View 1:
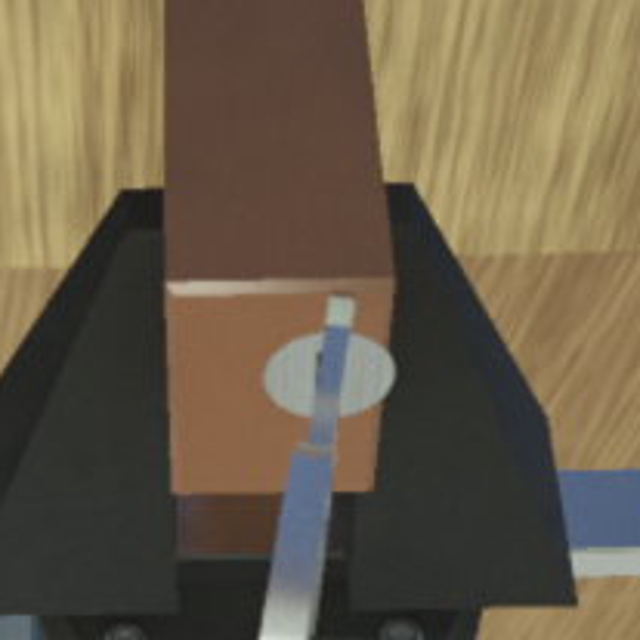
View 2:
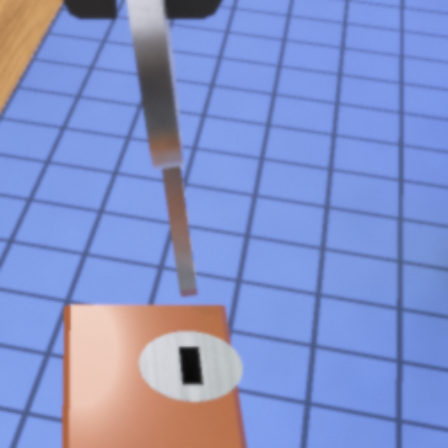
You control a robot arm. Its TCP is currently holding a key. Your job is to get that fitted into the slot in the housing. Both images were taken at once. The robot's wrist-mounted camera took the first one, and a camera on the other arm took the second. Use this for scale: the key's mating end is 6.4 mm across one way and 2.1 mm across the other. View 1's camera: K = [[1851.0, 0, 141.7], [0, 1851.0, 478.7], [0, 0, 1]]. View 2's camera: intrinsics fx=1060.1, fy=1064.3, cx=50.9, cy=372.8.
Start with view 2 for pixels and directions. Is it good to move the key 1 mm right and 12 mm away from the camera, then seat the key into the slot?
No. That move goes the wrong way. Tilt the key's tail end 10.0° right, pivoting on its tip. Shift the key 1 mm right and 12 mm towards the camera. Then push it straight in.
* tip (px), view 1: (343, 298)
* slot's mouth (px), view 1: (329, 375)
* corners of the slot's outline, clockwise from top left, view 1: (317, 352), (344, 351), (340, 398), (314, 399)
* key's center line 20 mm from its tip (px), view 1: (315, 471)
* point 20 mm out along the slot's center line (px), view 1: (342, 545)
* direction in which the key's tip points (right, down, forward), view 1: [0.18, -0.78, 0.60]
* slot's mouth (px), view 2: (190, 365)
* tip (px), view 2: (189, 291)
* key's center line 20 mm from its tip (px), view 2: (170, 157)
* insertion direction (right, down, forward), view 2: [0.02, 0.73, 0.68]
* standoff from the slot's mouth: 2 mm
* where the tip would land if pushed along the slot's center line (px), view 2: (188, 300)
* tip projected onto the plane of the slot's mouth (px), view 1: (342, 285)
